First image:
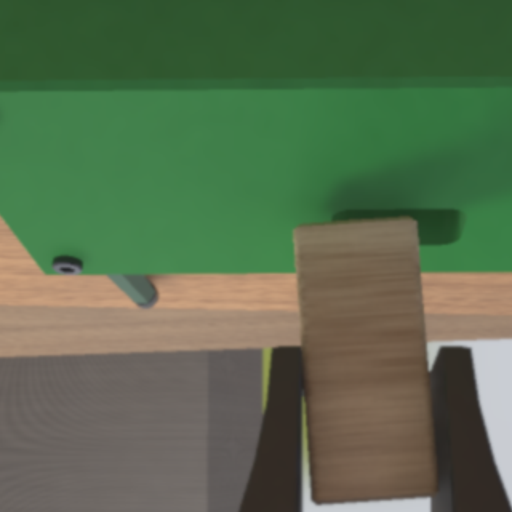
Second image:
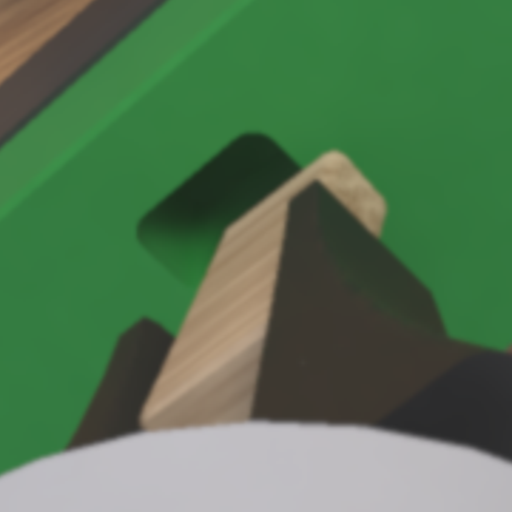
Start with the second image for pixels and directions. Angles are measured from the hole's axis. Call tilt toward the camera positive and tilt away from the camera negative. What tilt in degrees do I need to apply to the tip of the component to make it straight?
+5°

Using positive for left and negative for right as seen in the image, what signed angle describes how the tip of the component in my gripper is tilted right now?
-10°

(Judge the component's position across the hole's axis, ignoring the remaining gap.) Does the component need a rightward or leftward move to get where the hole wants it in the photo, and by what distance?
Leftward, 8 mm

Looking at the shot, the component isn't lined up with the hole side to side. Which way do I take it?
Left

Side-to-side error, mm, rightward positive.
8 mm
